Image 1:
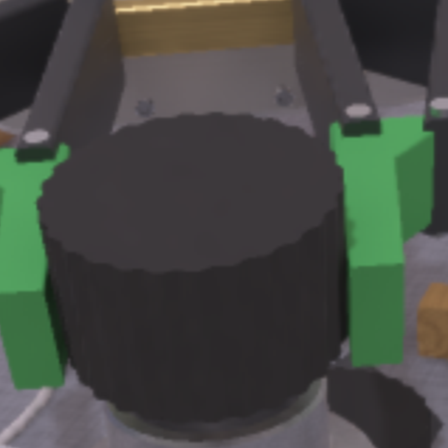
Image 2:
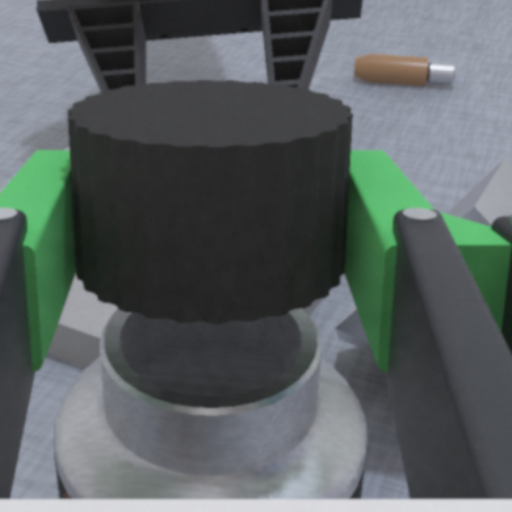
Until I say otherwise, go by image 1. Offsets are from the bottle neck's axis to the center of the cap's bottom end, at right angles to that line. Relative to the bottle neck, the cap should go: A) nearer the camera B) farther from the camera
B
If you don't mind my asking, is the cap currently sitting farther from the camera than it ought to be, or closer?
closer
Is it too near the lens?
Yes
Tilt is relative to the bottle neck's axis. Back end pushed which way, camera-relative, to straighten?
Away from the camera.
